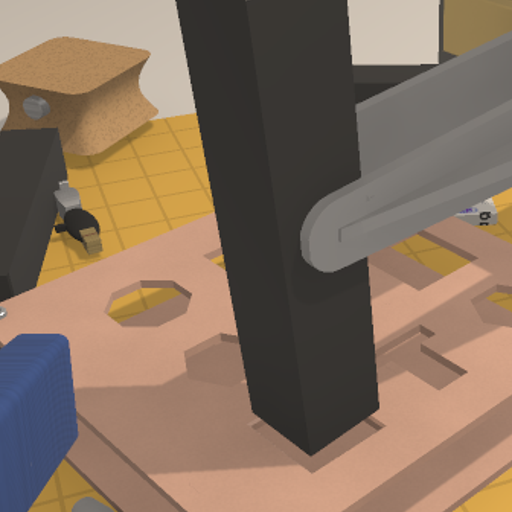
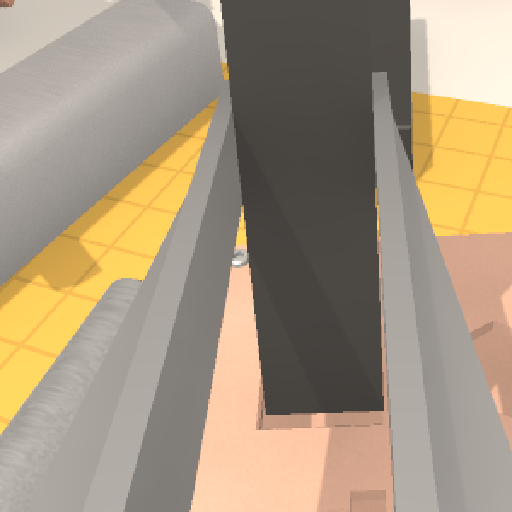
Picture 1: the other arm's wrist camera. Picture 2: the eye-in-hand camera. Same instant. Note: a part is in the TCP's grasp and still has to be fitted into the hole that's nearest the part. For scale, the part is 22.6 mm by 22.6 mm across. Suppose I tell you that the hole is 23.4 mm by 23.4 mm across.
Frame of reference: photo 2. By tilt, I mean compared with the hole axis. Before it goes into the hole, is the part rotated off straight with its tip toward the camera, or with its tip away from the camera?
It's rotated with its tip toward the camera.

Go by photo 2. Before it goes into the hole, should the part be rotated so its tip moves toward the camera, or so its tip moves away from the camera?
It should be rotated so its tip moves away from the camera.

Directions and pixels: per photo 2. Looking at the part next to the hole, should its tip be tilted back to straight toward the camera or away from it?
Its tip should be tilted back away from the camera.

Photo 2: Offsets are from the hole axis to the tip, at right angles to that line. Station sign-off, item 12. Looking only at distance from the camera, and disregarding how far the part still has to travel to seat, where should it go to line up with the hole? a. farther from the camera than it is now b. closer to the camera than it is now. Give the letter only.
a

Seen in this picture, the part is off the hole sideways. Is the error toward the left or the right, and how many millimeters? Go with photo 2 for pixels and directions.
Toward the right, 1.2 mm

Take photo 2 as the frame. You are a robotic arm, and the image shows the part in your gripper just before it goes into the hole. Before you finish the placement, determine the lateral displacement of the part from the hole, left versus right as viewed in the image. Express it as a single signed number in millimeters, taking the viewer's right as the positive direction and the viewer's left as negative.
+1.2 mm
